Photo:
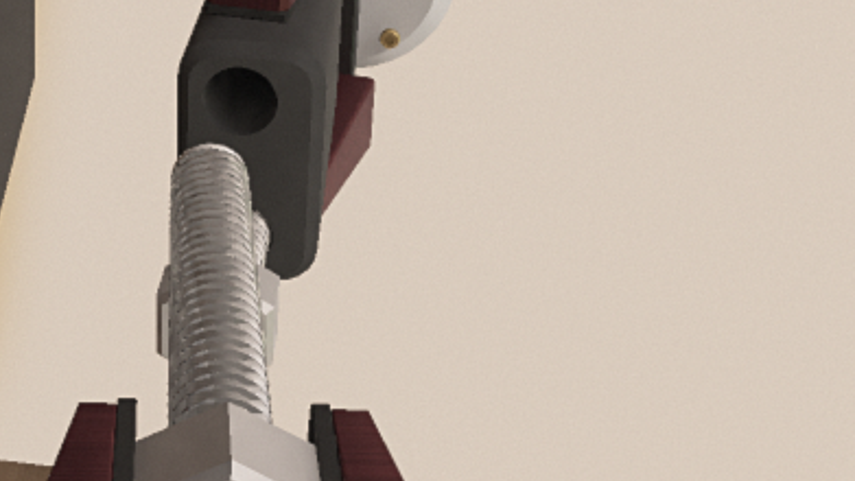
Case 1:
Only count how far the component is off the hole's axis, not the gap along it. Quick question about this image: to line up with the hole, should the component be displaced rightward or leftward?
It should be displaced rightward.
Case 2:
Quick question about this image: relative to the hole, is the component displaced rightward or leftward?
It's displaced leftward.
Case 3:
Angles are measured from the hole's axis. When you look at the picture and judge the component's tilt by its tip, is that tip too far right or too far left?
The tip is too far left.
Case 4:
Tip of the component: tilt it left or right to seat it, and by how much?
Right by 9°
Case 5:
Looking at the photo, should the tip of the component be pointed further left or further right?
It should be pointed further right.
